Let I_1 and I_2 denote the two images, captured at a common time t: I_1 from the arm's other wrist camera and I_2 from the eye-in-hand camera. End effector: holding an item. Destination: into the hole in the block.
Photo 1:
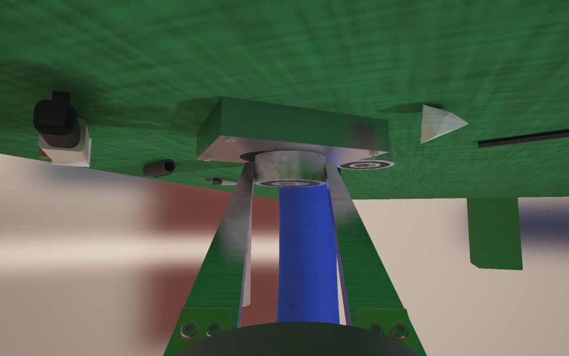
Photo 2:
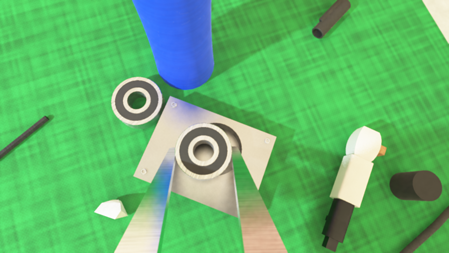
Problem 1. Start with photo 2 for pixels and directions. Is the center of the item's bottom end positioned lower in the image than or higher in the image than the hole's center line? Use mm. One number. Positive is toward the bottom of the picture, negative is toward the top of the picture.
3.6
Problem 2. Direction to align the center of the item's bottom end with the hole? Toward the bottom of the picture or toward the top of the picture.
Up
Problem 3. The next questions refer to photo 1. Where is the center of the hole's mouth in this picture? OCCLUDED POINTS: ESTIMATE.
(275, 157)
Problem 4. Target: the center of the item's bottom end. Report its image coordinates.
(290, 157)
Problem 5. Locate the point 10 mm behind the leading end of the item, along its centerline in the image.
(290, 175)
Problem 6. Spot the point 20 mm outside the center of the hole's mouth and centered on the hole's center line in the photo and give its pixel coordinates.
(274, 193)
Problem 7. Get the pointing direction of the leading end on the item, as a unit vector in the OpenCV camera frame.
[0.01, -0.99, 0.12]
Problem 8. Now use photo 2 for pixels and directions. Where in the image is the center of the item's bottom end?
(204, 153)
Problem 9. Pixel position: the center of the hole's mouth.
(215, 148)
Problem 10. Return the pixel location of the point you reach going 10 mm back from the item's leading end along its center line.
(203, 151)
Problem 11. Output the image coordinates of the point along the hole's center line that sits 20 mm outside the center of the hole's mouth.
(215, 144)
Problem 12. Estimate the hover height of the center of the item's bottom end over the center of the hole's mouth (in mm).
0.4 mm
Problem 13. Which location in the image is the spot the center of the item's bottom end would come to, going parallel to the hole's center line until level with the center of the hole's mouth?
(204, 153)
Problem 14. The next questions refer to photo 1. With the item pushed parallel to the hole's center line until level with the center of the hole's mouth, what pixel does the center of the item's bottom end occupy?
(290, 156)
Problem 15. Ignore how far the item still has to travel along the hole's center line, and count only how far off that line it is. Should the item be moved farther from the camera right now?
Yes
